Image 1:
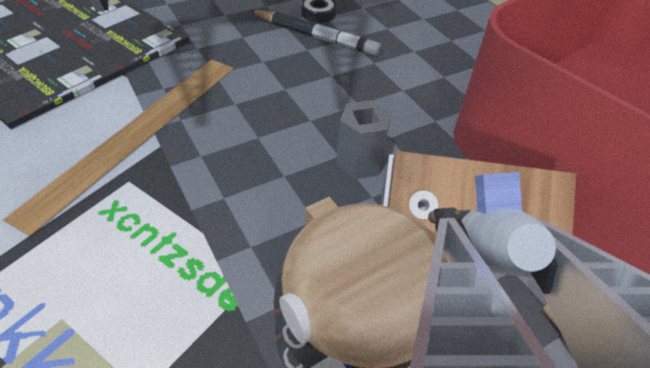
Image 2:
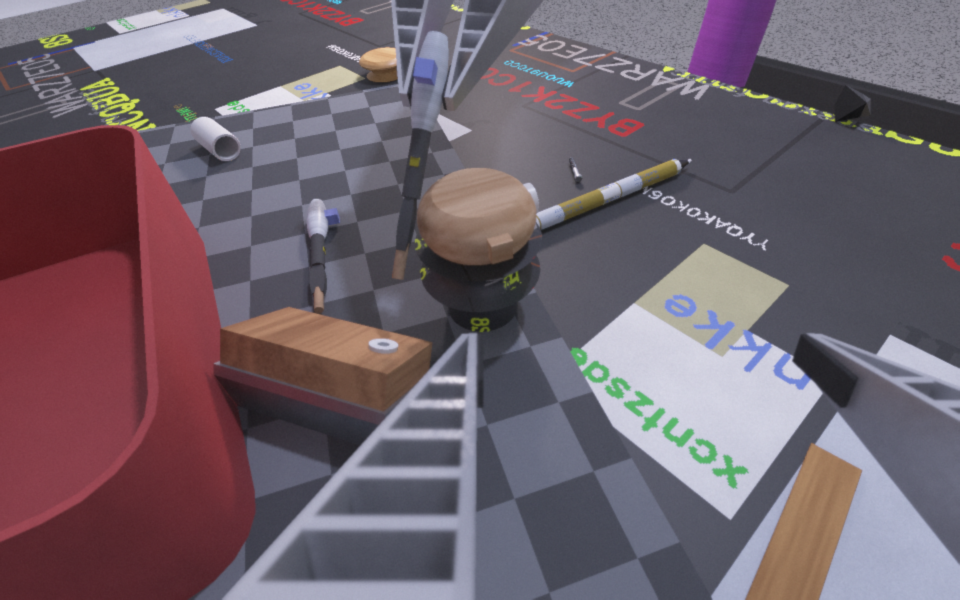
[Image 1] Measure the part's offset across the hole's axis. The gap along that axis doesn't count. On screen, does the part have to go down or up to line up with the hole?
Up
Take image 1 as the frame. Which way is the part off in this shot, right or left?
It's off to the left.
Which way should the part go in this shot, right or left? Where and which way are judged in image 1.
It should go right.
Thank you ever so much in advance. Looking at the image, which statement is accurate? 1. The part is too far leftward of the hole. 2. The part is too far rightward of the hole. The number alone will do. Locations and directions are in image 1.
1
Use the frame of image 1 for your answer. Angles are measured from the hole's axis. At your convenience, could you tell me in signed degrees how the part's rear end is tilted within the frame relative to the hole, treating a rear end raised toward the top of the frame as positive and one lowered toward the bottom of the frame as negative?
-8.6°
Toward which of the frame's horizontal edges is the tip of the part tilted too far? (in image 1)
Toward the top edge
